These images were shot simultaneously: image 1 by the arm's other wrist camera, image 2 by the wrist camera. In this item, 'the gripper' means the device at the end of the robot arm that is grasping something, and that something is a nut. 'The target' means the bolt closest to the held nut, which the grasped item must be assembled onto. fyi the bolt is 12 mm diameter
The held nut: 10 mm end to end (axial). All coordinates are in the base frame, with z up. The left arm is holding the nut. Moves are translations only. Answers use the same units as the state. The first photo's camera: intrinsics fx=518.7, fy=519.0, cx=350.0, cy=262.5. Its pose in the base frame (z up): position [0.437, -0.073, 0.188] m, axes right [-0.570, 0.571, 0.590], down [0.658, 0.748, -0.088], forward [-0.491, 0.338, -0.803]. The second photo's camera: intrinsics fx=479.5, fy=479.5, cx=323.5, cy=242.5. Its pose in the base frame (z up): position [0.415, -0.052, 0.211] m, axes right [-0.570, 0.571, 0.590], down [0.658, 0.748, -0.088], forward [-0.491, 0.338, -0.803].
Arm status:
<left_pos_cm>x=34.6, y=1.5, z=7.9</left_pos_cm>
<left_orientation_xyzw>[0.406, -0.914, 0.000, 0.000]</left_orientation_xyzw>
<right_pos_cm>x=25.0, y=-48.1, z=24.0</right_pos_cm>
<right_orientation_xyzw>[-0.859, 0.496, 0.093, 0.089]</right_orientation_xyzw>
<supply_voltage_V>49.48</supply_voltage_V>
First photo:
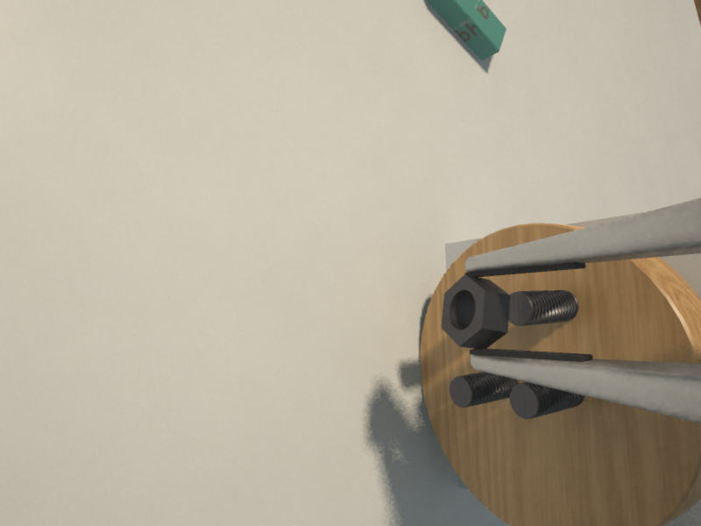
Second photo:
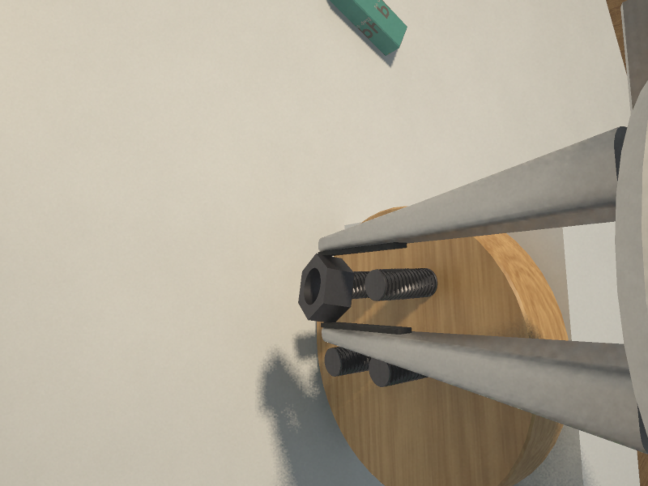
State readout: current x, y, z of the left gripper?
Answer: x=34.6, y=1.5, z=7.9
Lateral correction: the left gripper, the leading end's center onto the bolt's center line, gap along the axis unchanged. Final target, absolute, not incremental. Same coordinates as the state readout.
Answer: x=34.5, y=1.4, z=7.7
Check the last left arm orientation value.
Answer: [0.406, -0.914, 0.000, 0.000]
